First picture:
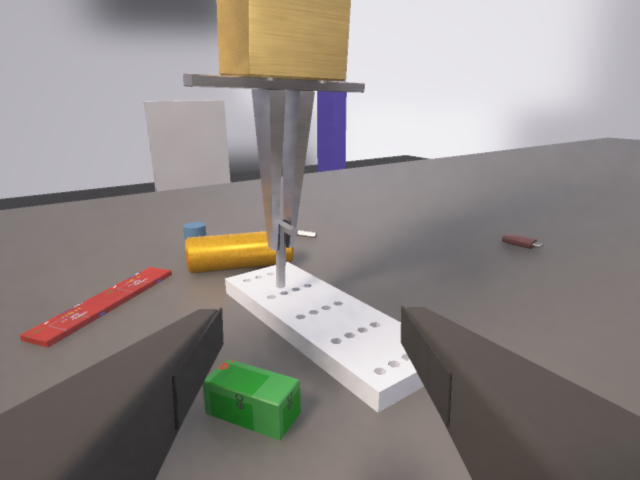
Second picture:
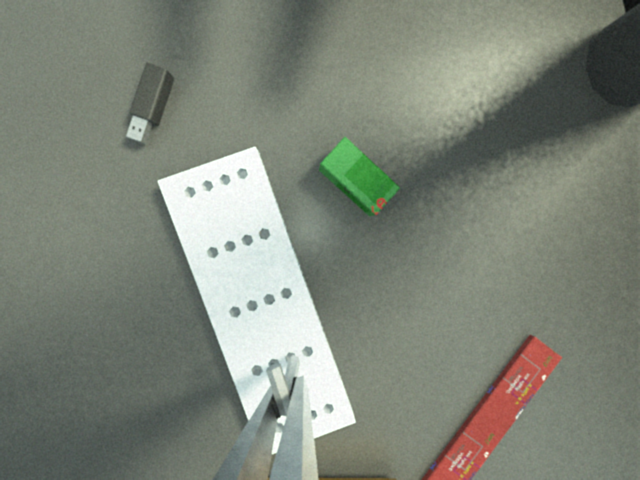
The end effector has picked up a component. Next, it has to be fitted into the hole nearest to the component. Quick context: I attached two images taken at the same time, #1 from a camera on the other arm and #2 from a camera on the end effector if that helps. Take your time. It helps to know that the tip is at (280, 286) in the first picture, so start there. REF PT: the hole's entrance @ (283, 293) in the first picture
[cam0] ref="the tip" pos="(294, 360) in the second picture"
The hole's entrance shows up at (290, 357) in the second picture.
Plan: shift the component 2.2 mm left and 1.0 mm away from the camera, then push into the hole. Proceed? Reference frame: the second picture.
Not yet. Tilt the component's tail end 3 deg right, pivoting on its tip. Then make that move, and push it straight in.
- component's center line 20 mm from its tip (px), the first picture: (281, 259)
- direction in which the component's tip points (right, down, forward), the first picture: [-0.04, 0.93, 0.36]
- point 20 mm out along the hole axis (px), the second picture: (288, 374)
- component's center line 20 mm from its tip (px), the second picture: (291, 377)
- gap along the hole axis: 5.3 mm
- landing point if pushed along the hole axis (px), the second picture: (294, 356)
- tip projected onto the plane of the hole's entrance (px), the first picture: (280, 294)
